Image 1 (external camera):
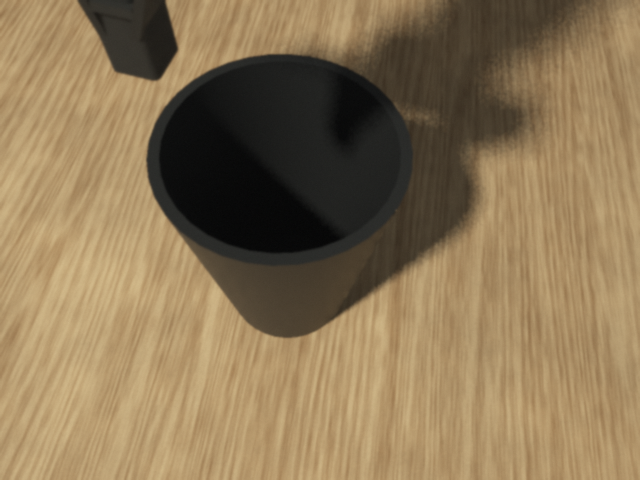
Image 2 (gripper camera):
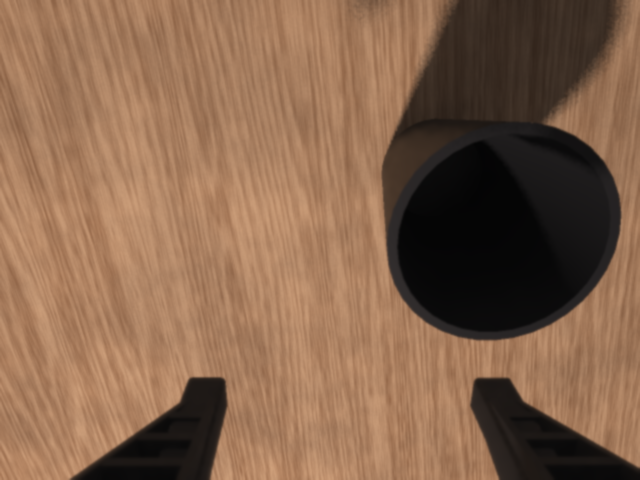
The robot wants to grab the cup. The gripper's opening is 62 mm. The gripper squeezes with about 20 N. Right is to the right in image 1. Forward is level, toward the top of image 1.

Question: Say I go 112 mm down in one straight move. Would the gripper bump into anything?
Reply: Yes.
